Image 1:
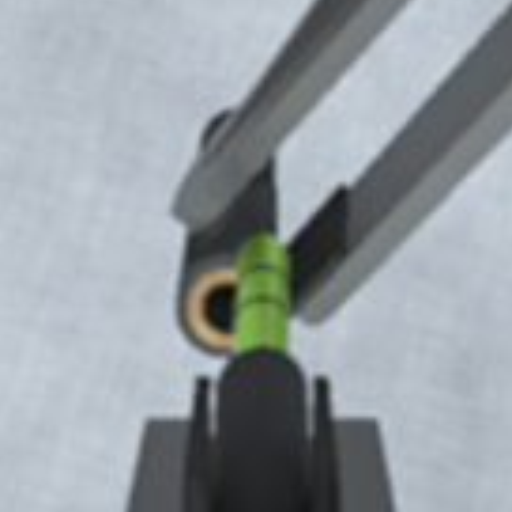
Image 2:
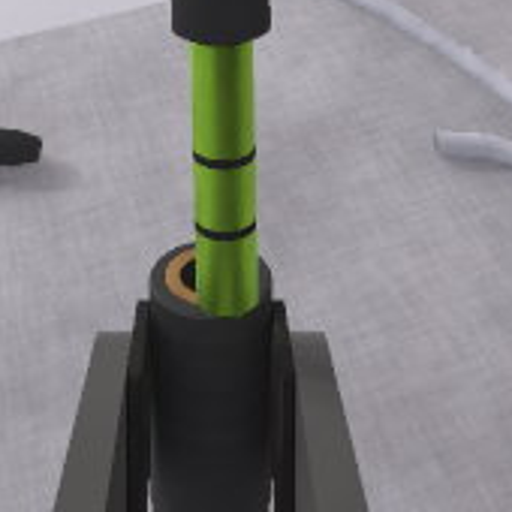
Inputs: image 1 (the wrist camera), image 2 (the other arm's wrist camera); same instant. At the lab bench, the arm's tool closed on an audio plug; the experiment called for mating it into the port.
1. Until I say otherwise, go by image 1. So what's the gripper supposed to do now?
Tilt the audio plug's rear end 2° towards the camera, pivoting on its tip. Move the audio plug 4.4 mm left and 8.6 mm away from the camera. Then slide it straight in.
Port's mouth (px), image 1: x=227, y=308
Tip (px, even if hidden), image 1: x=262, y=254
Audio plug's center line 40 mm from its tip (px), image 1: x=261, y=453
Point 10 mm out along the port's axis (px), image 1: x=224, y=347
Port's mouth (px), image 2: x=210, y=274
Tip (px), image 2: x=227, y=305
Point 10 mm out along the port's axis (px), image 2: x=210, y=193
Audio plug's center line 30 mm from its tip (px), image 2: x=221, y=26
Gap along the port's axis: 3.1 mm
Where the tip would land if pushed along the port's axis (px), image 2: x=227, y=332
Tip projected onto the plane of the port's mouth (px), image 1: x=262, y=244

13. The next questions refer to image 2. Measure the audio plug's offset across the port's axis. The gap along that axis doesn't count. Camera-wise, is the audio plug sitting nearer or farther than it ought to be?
nearer

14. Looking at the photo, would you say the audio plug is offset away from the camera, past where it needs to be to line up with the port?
No
